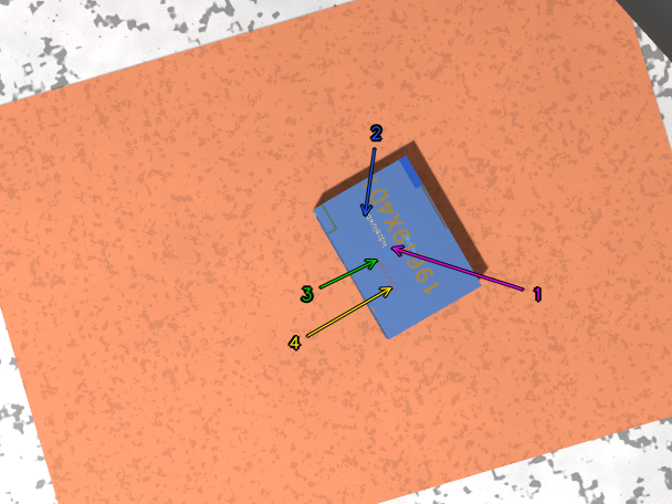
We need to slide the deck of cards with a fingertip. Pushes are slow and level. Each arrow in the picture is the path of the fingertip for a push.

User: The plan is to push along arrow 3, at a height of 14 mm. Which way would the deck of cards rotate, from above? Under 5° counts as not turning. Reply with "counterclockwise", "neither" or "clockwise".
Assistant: neither
